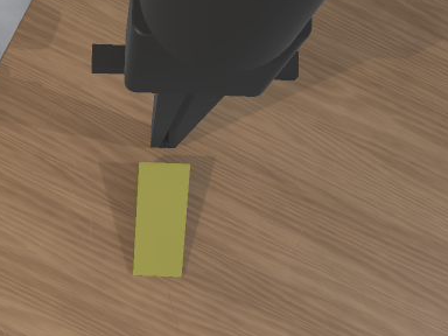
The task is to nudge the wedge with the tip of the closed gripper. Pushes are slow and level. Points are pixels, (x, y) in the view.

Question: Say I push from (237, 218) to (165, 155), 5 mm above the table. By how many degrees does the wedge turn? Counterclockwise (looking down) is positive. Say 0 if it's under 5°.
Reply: 29
